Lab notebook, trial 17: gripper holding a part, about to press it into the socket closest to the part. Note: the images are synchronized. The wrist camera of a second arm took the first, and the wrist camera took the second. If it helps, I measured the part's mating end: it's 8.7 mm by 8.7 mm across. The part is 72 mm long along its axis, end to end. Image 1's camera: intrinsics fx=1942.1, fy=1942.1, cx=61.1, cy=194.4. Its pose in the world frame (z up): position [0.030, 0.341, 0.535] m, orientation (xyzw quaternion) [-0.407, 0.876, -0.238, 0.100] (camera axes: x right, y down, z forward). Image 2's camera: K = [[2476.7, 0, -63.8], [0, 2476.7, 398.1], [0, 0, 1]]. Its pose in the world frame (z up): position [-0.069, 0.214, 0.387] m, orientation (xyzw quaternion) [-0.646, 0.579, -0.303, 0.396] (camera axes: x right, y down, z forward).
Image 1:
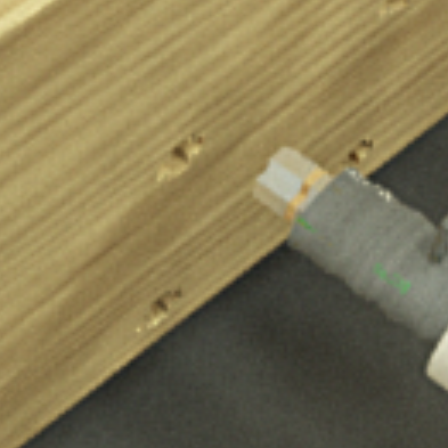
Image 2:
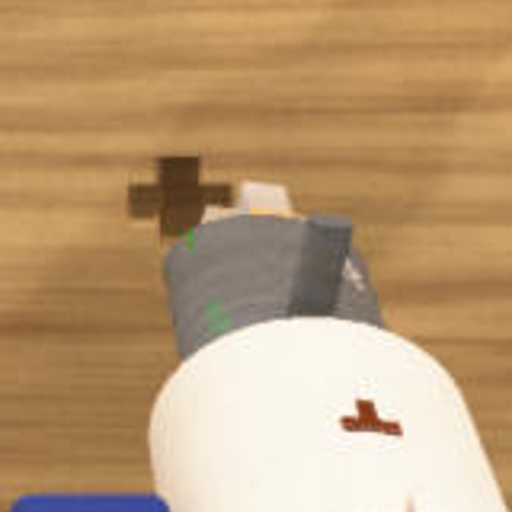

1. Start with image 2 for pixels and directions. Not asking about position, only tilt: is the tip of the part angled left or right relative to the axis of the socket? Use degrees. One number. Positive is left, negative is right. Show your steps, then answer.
Tip at [253, 229]
30 mm back along its center line: [299, 401]
If it were straight, that would be at [237, 414]
The difference has a component of 60.4 px right
At about 13.88 px/mm, that's 60.4 / 13.88 = 4.4 mm
Its tail end leans asin(4.4 / 30) = 8° that way, so its tip points left
Final answer: 8
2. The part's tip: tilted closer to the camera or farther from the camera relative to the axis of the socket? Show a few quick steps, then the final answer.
Tip at [253, 229]
30 mm back along its center line: [299, 401]
If it were straight, that would be at [237, 414]
The difference has a component of 17.8 px closer to the camera
At about 11.83 px/mm, that's 17.8 / 11.83 = 1.5 mm
Its tail end leans asin(1.5 / 30) = 3° that way, so its tip points farther from the camera
Final answer: Farther
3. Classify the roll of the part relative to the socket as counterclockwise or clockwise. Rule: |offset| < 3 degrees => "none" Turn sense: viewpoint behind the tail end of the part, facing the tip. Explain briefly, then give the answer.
Across its tip, its midline runs from [204, 223] to [301, 235]
Matched to the socket, that would run from [203, 232] to [302, 226]
So it's rolled about 11° clockwise
Final answer: Clockwise
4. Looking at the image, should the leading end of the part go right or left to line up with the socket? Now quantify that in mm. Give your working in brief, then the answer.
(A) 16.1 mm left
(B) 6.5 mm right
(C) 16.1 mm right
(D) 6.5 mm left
Tip at [253, 229], socket at [179, 205]
Gap along the axis ≈ 11.4 mm
Pushed straight in, it lands at [258, 170]
Its miss has a component of 74.1 px right
Scale that way ≈ 11.48 px/mm
Offset = 74.1 / 11.48 = 6.5 mm
Final answer: D
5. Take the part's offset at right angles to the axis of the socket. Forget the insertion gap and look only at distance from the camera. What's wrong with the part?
Too close to the camera.
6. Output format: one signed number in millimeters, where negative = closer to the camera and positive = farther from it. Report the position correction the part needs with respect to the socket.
4.2
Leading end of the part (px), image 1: [271, 171]
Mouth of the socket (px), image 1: [181, 157]
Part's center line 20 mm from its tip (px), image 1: [383, 249]
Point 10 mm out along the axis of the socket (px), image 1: [227, 202]
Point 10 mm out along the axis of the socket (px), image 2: [171, 257]
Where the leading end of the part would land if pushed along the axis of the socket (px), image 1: [217, 119]
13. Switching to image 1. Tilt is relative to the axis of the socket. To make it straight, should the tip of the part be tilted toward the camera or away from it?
The tip should be tilted 2° away from the camera.
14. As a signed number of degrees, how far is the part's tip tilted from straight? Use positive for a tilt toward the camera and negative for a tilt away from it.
+2°
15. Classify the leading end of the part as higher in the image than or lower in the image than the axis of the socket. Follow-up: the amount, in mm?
7.7 mm higher
